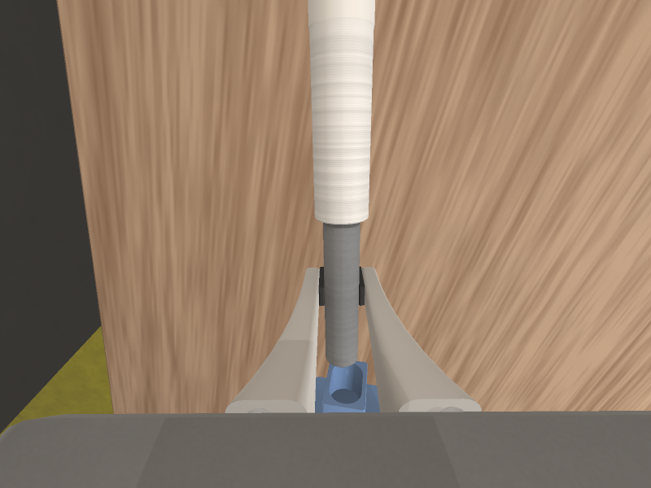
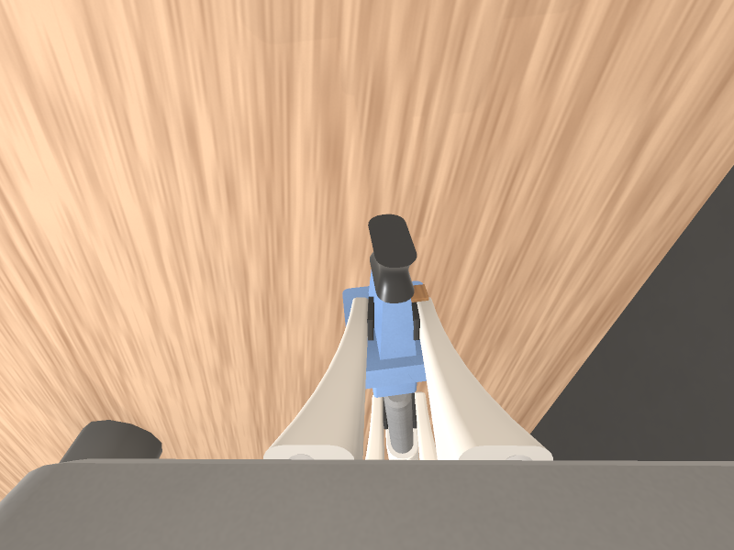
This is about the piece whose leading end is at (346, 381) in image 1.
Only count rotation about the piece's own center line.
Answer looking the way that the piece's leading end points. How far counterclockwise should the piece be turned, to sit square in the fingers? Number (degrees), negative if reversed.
-8
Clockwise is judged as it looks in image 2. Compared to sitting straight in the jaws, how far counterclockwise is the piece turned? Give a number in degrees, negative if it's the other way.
8
